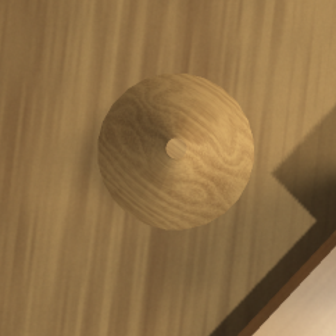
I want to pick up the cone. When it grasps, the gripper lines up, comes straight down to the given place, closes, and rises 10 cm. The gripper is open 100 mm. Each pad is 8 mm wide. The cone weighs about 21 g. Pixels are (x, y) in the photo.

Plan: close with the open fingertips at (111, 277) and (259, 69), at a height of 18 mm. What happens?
It slips out of the fingers as they lift.
